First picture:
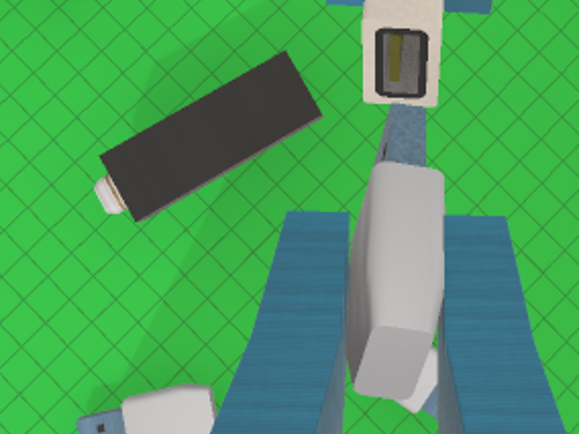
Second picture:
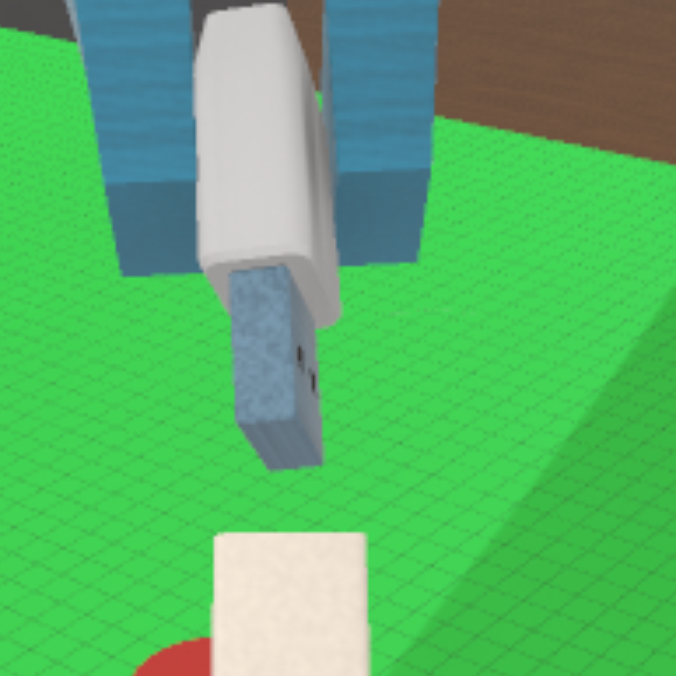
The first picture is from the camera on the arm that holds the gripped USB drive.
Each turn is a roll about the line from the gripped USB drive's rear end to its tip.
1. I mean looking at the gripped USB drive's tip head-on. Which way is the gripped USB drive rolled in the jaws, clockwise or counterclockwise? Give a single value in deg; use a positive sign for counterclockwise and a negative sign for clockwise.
10.8
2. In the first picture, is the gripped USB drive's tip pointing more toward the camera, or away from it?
Away
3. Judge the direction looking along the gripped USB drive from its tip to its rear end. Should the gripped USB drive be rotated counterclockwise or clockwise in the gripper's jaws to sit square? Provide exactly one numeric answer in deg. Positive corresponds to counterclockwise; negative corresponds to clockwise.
-10.8
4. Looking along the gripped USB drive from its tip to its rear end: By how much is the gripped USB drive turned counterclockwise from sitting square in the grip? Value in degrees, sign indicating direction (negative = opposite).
10.8
